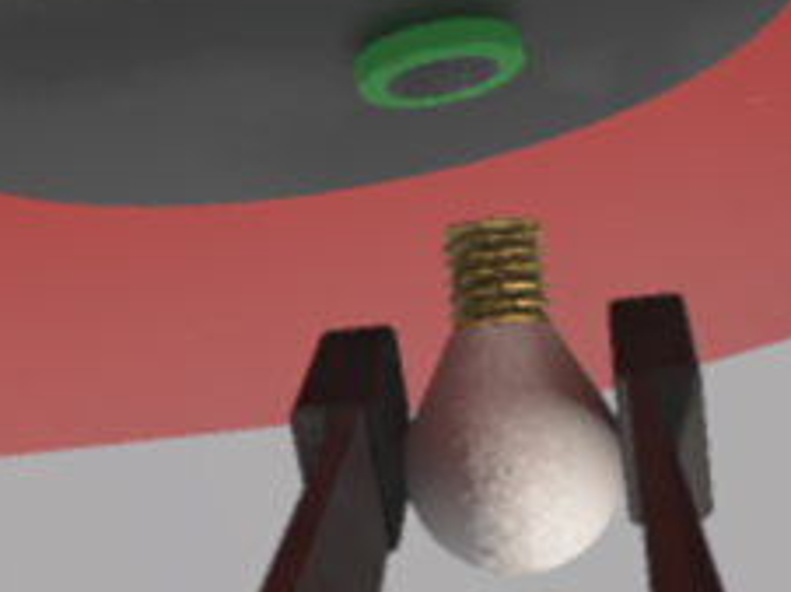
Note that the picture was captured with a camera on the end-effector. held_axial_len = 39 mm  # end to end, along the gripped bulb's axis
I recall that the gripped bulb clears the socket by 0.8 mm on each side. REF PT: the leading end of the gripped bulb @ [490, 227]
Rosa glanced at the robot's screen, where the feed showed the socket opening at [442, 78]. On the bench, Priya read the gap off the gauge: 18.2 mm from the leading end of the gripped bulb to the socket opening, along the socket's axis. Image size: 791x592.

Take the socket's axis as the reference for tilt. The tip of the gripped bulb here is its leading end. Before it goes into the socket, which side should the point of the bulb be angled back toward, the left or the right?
It should be angled back toward the left.
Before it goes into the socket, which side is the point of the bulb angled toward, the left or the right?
It's angled toward the right.
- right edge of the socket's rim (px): [500, 66]
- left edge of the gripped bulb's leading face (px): [440, 232]
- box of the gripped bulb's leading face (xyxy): [440, 216, 540, 237]
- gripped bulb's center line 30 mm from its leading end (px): [517, 490]
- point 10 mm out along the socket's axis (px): [461, 161]
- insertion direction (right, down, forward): [-0.22, -0.97, 0.10]
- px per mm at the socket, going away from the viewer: 2.7
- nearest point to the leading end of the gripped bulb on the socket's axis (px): [476, 230]
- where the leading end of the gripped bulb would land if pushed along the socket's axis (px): [457, 75]
